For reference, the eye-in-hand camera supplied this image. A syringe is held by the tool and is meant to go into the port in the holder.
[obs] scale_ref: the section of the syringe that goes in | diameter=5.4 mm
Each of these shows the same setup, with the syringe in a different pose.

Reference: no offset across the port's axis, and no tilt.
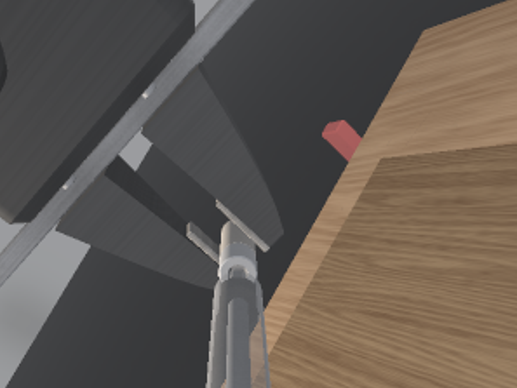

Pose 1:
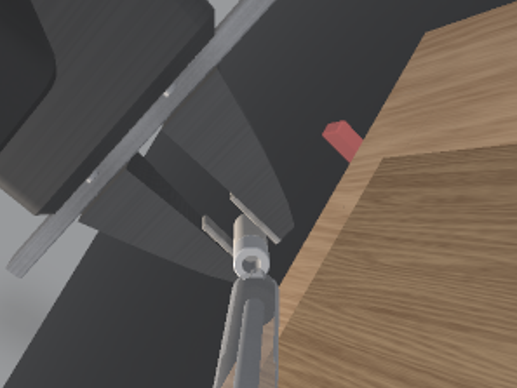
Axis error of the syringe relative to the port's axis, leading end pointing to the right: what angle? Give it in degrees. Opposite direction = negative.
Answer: +4
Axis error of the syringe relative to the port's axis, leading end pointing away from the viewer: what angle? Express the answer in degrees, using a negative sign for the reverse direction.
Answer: 0
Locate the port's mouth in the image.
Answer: x=251, y=264
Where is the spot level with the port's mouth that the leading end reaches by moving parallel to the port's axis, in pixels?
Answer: x=256, y=261

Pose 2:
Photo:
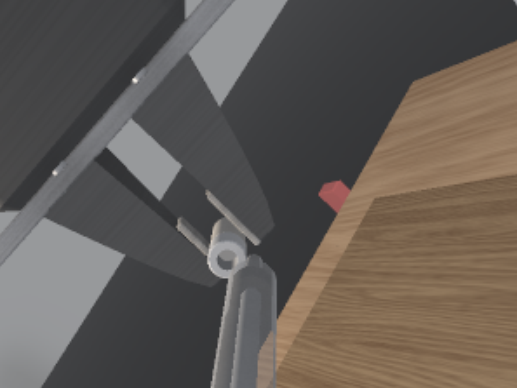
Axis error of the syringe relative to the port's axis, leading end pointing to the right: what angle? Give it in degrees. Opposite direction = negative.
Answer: +3
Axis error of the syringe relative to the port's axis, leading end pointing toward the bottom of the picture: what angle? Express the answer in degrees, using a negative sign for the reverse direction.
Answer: -9
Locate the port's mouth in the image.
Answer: x=227, y=260
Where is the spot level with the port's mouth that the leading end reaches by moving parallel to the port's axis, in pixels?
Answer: x=254, y=261

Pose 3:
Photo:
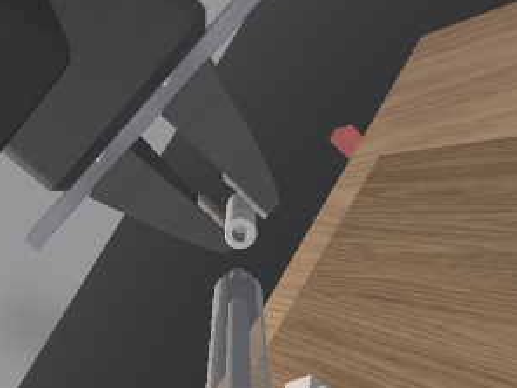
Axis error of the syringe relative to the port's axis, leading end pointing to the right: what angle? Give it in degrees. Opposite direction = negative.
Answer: -1
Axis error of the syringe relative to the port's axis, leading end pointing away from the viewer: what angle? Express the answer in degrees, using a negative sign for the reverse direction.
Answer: -1
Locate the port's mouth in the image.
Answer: x=240, y=234
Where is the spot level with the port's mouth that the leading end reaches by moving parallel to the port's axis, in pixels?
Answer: x=239, y=234

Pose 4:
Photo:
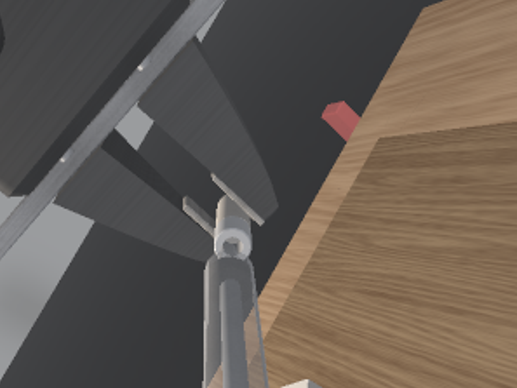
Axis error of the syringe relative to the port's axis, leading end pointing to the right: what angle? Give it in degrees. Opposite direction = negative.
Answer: -2
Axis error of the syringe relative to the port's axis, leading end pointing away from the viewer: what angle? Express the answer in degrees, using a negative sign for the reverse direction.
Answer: -4
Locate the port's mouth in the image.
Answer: x=232, y=246
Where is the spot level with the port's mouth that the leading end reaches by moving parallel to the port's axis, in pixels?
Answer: x=228, y=240

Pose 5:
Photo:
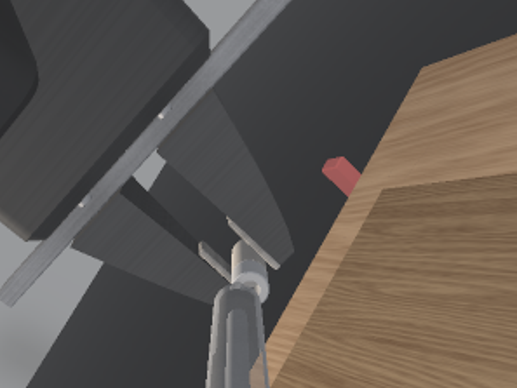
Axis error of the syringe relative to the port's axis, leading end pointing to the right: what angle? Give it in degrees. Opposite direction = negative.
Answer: 0
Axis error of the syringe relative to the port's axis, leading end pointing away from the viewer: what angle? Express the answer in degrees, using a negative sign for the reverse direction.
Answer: 0
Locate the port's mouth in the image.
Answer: x=250, y=290
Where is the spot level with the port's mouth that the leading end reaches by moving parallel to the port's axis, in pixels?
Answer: x=237, y=288

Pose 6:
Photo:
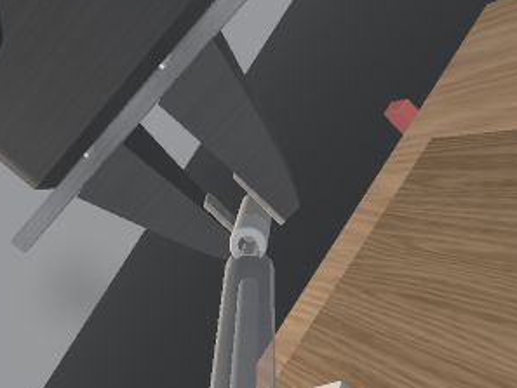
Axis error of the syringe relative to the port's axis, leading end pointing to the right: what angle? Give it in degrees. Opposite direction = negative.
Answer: -4
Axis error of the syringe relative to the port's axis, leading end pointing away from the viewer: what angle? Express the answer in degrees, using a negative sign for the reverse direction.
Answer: -4
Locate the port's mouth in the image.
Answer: x=247, y=245
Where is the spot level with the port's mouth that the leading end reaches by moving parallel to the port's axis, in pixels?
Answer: x=253, y=238

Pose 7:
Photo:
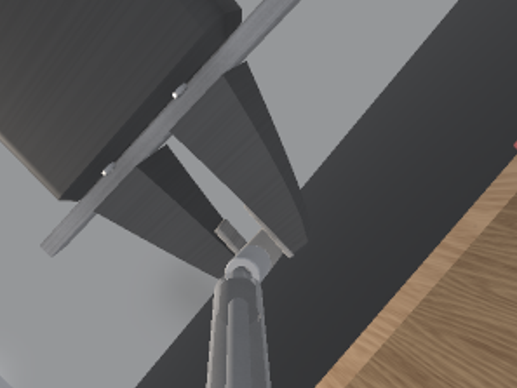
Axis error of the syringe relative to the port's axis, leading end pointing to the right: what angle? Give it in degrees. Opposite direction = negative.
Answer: -18
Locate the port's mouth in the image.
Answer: x=242, y=275
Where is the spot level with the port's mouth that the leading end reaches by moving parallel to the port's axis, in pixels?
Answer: x=242, y=269
